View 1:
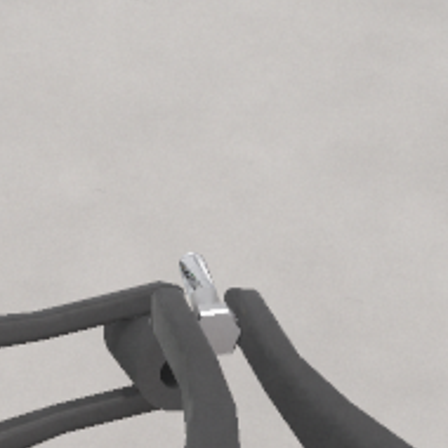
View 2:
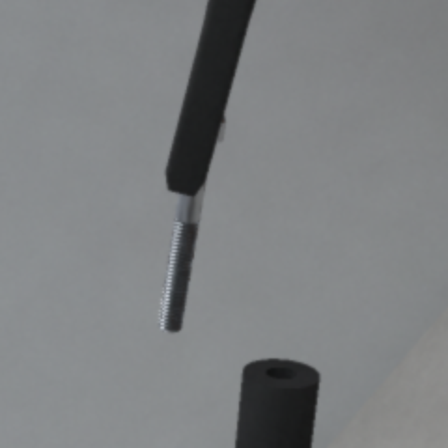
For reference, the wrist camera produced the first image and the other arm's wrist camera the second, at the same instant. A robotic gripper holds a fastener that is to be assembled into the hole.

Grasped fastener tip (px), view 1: (191,264)
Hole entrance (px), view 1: (175,373)
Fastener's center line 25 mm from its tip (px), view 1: (214,329)
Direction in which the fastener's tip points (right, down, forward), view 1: [0.11, -0.29, 0.95]
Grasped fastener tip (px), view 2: (169,327)
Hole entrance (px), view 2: (281,373)
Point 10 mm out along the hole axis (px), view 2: (290,294)
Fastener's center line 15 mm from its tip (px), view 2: (188,212)
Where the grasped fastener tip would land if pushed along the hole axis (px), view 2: (167,363)
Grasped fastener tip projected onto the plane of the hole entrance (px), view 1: (183,257)

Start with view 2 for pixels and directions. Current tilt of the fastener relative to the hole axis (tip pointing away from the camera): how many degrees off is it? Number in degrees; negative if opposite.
7

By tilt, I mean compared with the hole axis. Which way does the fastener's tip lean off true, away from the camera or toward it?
Away

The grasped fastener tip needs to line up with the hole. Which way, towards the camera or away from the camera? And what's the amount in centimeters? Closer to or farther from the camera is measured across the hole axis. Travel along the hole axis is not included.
Towards, 0.05 cm

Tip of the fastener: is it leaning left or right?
Left.

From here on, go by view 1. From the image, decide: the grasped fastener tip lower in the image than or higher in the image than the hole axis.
Higher

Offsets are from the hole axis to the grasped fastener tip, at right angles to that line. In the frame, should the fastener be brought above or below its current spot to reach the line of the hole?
Below
